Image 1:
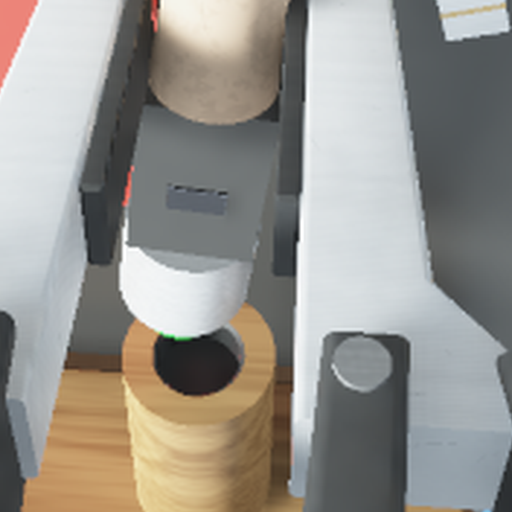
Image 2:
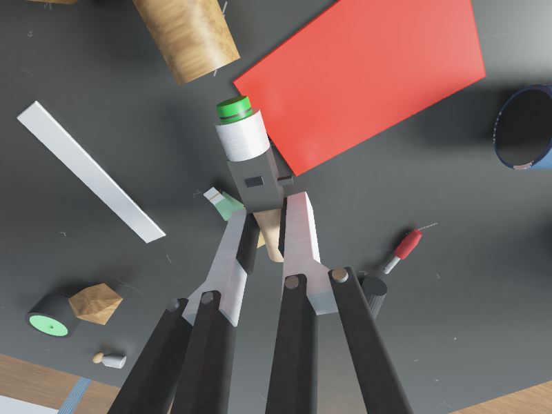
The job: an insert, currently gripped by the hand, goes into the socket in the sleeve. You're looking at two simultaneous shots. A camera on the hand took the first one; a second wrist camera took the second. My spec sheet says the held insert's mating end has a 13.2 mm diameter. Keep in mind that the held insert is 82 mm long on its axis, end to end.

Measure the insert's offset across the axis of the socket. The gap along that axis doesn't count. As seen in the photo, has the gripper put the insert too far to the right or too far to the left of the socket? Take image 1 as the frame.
It has put it too far to the left.
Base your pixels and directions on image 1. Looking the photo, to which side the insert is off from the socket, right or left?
Left
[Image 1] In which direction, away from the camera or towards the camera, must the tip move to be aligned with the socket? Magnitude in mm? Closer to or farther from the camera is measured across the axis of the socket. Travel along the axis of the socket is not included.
Towards, 1.6 mm
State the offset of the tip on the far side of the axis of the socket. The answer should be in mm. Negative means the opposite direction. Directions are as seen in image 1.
1.6
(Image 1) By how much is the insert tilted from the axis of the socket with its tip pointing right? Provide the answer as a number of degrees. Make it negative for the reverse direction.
-7
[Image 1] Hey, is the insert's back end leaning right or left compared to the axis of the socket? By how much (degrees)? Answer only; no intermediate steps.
Right, 7°
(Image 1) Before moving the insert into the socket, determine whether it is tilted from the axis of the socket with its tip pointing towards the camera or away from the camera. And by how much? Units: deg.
Away, 1°
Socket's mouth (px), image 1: (198, 353)
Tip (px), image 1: (180, 302)
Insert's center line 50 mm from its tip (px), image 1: (214, 68)
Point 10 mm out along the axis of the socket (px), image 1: (197, 317)
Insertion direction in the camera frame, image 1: [0.00, 0.76, 0.65]
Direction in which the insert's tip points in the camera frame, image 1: [-0.12, 0.76, 0.64]
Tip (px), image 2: (231, 100)
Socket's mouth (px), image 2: (209, 72)
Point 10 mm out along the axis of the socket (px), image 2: (222, 99)
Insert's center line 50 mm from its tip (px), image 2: (267, 204)
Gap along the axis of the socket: 11.9 mm
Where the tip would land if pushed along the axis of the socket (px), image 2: (216, 68)
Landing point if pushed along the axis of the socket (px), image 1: (183, 346)
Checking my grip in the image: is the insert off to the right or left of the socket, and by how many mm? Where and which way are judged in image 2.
Right, 2.9 mm
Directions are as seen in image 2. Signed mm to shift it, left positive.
2.9 mm
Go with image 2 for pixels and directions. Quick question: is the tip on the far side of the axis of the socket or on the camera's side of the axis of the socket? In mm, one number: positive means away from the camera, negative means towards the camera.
0.3
